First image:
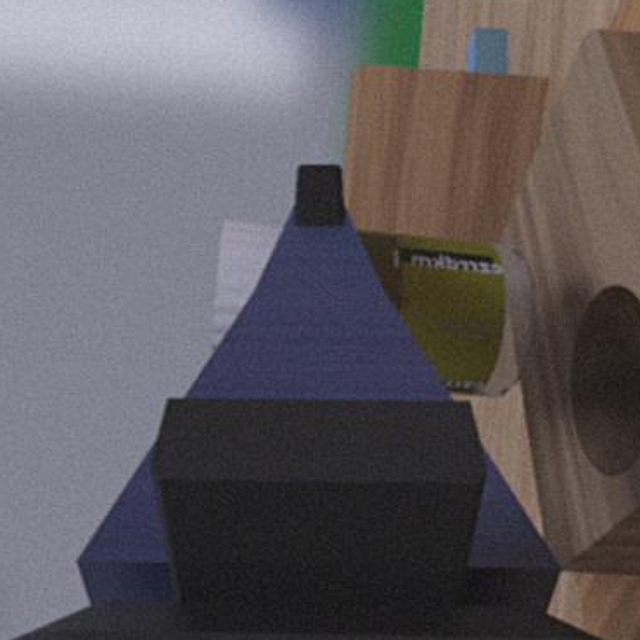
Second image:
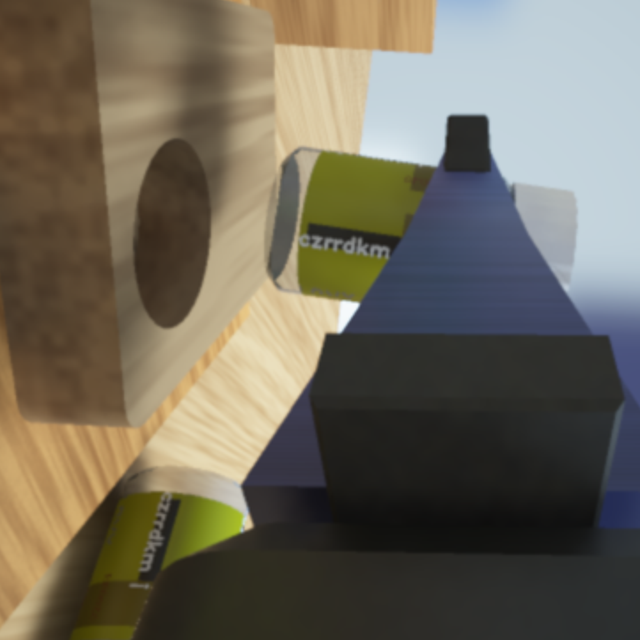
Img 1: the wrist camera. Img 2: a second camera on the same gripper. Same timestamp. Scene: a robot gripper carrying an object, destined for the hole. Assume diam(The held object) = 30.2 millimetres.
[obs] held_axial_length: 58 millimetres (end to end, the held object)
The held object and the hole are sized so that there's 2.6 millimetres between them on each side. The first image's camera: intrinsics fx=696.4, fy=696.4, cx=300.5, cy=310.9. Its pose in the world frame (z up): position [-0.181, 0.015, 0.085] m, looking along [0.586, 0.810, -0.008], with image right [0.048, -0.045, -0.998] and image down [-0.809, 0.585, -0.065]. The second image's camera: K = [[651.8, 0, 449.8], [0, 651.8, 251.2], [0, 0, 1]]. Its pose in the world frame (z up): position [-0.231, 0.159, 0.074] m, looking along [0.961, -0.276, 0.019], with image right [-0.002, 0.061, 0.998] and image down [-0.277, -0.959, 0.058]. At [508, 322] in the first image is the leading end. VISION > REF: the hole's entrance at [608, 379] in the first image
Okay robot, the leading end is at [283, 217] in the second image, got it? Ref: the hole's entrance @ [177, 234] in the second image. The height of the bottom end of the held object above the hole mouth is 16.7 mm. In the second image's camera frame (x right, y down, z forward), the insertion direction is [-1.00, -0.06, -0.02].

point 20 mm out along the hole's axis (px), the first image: [501, 372]
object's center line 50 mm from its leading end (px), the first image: [258, 298]
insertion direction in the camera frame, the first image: [1.00, 0.07, 0.01]
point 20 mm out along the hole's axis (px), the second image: [284, 240]
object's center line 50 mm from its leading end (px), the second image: [523, 253]
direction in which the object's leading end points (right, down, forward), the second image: [-0.99, -0.15, -0.01]
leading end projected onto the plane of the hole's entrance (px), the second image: [201, 213]
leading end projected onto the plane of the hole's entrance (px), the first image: [592, 327]

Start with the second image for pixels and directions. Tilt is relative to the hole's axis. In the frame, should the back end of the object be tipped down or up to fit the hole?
up

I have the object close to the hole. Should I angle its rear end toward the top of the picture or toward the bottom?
Top

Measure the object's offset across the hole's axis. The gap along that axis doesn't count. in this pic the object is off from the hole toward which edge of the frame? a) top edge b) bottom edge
a

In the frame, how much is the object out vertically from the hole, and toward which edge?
4.4 mm, toward the top edge

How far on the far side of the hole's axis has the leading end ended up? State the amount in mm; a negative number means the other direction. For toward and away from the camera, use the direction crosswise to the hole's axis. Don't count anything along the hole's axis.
11.8

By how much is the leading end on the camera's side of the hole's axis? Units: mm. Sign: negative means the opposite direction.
-11.8

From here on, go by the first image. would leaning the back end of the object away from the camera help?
yes
